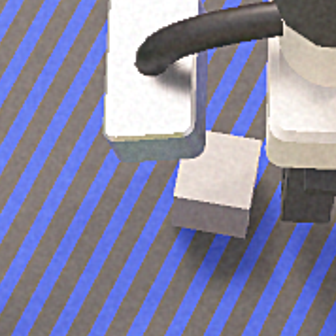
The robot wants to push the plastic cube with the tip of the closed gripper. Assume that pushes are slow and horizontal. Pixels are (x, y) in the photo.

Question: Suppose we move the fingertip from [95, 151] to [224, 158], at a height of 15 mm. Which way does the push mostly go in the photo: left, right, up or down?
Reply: right

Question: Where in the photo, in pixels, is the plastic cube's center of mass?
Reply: [216, 183]

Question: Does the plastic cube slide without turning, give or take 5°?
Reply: No.
